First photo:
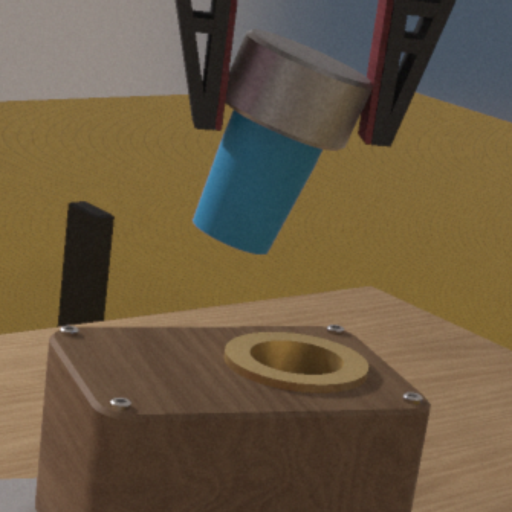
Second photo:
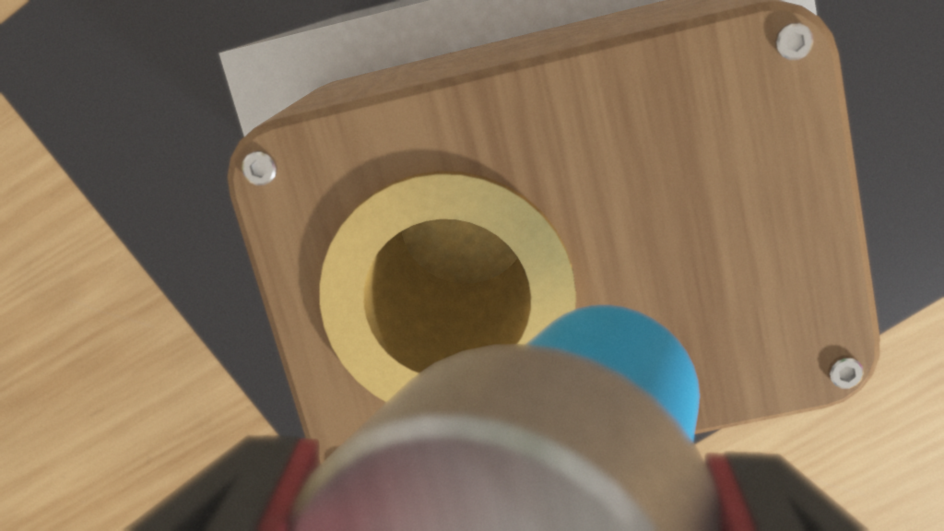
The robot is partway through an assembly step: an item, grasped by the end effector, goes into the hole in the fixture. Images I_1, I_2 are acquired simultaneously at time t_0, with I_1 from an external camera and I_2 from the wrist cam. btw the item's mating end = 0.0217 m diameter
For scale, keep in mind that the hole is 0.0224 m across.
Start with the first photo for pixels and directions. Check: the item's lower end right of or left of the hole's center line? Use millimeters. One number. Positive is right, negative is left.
-19

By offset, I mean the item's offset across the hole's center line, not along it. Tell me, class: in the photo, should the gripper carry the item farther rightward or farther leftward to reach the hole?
It should carry it farther rightward.

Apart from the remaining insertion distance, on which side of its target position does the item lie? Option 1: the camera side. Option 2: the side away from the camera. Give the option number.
1

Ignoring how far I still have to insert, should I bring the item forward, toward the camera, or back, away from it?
I should bring it back.

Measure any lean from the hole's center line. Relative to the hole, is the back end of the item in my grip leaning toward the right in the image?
Yes

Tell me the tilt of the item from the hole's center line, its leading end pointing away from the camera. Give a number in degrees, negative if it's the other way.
-2

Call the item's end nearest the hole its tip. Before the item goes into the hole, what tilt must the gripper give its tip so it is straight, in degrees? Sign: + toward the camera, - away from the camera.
-2°
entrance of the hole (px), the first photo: [296, 357]
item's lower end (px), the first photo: [230, 235]
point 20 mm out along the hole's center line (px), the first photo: [308, 277]
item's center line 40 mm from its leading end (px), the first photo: [303, 74]
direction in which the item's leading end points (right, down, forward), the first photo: [-0.38, 0.86, 0.34]
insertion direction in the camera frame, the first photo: [-0.10, 0.92, 0.38]
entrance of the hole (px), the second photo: [447, 300]
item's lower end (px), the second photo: [609, 389]
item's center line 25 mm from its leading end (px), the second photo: [547, 498]
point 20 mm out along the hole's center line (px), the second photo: [434, 355]
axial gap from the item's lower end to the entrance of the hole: 28 mm
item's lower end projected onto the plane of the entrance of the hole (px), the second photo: [592, 304]
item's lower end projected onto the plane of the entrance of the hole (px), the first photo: [215, 350]
